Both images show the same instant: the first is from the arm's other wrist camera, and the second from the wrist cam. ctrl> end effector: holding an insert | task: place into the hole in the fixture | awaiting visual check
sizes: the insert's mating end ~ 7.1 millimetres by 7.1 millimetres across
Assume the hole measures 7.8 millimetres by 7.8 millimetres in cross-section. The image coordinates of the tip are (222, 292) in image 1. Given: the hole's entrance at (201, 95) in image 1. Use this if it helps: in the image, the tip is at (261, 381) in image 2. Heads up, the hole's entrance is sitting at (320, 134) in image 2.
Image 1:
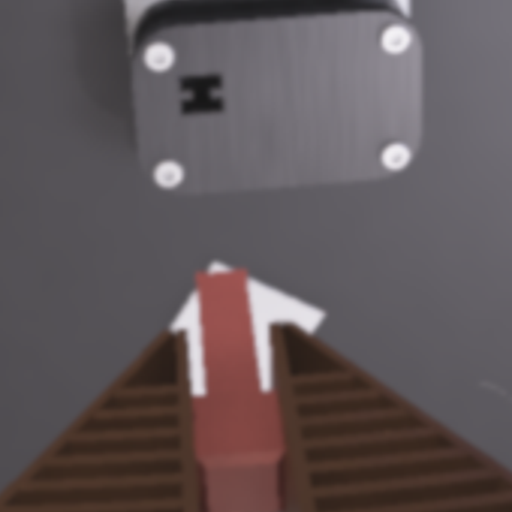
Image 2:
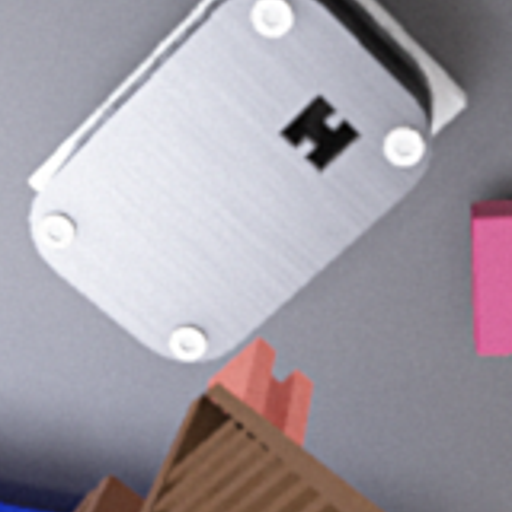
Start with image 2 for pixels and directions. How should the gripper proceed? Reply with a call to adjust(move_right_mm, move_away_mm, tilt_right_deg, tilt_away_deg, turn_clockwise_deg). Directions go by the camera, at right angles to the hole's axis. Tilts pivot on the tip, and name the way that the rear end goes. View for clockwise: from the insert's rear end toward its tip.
adjust(0.0, 0.1, 0, 0, 0)

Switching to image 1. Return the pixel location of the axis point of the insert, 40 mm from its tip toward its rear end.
(241, 474)

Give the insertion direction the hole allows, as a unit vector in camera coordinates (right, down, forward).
[-0.01, -0.33, 0.95]

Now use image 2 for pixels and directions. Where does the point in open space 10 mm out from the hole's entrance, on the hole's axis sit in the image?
(314, 160)

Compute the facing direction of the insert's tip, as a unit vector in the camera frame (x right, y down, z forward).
[0.00, -0.51, 0.86]

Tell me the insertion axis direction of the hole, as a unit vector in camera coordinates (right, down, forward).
[0.00, -0.51, 0.86]

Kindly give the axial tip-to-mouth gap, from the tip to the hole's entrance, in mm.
70 mm

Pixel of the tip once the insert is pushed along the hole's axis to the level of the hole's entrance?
(320, 133)

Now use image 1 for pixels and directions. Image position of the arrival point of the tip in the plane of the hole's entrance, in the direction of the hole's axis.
(201, 95)
